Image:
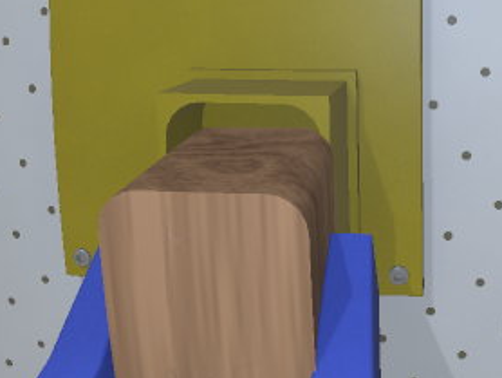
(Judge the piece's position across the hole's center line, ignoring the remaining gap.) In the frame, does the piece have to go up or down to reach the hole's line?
It has to go up in the frame.
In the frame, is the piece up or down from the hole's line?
It's down from the line in the frame.
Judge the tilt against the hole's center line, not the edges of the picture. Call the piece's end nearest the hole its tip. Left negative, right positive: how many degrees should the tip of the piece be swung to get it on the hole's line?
5.1°
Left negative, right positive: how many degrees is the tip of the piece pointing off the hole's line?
-5.1°
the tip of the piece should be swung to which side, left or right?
right
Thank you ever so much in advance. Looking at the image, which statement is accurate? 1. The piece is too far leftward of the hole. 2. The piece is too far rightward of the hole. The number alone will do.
2
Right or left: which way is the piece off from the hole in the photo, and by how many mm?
Right, 5 mm
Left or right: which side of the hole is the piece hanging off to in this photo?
right
